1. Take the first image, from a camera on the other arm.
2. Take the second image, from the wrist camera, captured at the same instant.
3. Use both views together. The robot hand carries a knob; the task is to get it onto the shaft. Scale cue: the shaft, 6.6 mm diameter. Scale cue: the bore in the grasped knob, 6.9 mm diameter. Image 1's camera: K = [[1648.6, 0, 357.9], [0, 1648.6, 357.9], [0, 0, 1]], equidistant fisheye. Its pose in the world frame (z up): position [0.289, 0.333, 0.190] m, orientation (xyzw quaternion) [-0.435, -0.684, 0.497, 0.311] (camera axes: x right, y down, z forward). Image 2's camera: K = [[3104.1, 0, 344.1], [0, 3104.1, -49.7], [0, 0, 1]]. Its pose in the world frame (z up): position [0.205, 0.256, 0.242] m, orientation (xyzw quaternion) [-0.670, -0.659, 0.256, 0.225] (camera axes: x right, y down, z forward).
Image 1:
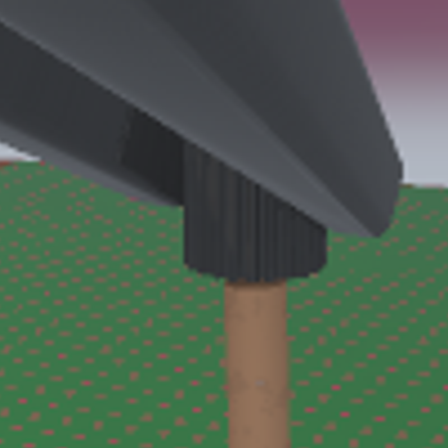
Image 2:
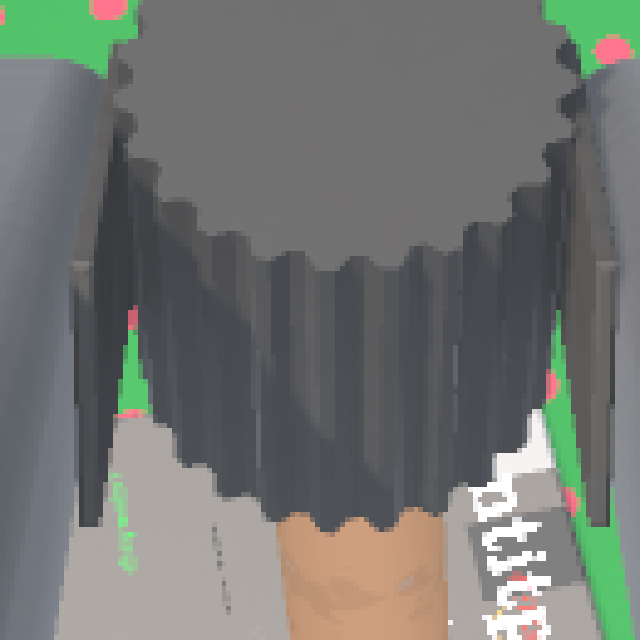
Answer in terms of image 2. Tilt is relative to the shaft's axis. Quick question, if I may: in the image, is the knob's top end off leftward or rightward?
It is off 3° rightward.
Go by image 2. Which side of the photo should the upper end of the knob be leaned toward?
The left.
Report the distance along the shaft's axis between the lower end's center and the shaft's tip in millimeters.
2 mm
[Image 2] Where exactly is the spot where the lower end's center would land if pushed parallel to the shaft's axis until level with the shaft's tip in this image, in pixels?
(348, 380)
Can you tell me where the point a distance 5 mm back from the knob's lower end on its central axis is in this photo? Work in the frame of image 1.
(255, 215)
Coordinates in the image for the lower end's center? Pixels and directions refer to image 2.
(345, 350)
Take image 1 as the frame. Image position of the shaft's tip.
(255, 280)
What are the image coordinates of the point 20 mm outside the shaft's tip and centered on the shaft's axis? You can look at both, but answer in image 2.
(319, 43)
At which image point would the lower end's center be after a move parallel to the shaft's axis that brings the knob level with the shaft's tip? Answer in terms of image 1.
(255, 280)
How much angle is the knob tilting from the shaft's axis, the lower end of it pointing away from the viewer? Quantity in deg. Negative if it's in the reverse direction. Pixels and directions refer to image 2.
0
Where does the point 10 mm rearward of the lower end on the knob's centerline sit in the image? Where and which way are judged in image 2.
(346, 189)
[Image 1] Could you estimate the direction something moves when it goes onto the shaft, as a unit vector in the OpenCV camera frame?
[0.01, 0.95, 0.31]
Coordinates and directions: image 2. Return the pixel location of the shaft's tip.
(348, 381)
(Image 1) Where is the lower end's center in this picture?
(254, 262)
